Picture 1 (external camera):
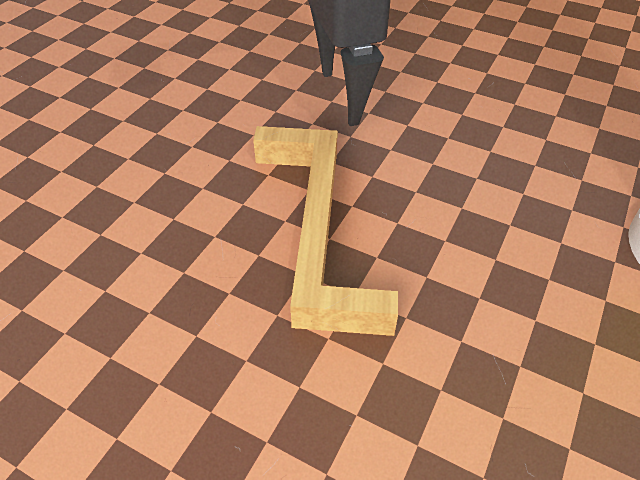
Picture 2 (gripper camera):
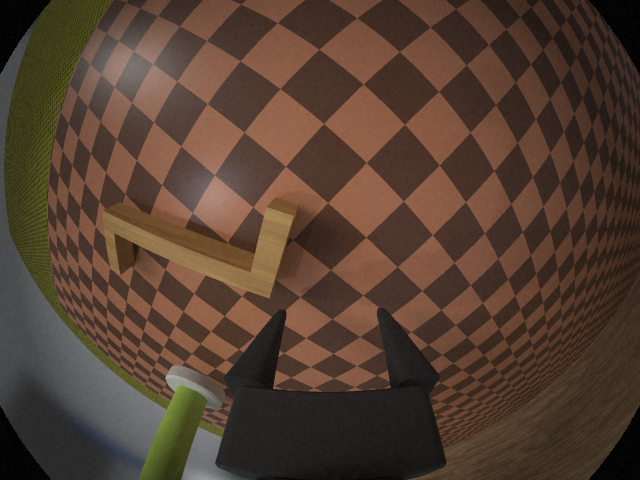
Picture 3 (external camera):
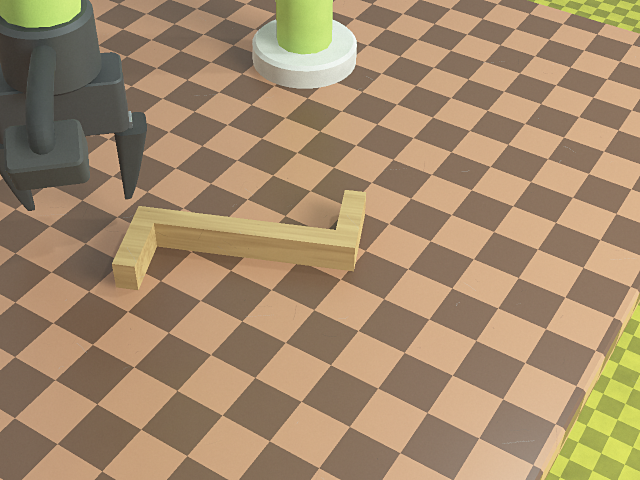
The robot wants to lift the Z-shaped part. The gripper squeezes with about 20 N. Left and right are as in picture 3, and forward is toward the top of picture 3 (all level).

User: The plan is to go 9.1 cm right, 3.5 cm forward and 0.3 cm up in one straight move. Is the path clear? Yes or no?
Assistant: Yes
